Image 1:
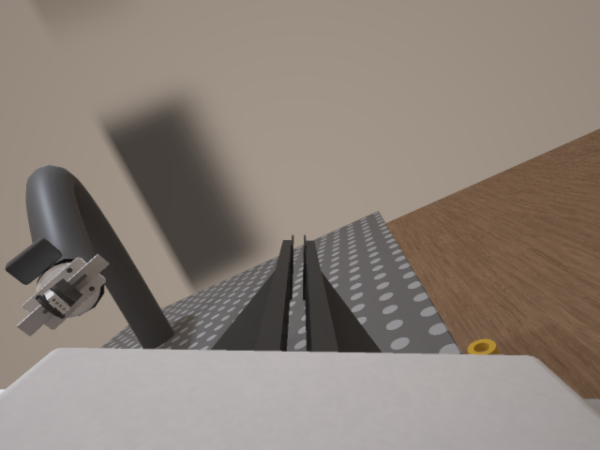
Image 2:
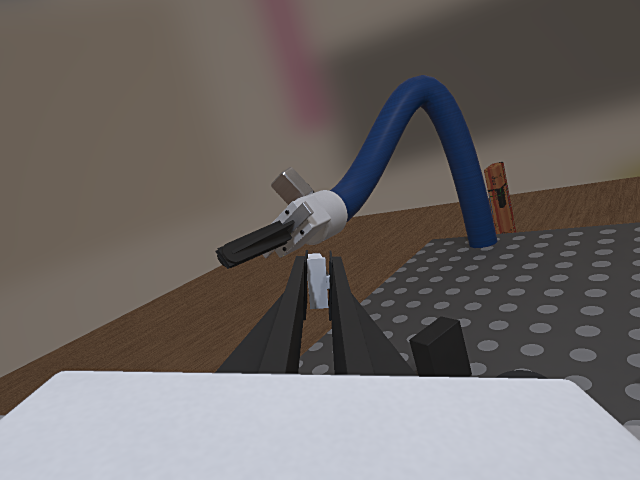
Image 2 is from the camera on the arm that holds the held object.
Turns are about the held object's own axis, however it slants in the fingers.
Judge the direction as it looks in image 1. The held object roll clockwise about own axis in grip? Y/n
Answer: yes
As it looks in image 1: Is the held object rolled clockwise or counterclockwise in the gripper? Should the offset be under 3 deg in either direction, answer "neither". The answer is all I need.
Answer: clockwise
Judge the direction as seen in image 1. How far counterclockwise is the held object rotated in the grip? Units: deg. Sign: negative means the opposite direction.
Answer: -5
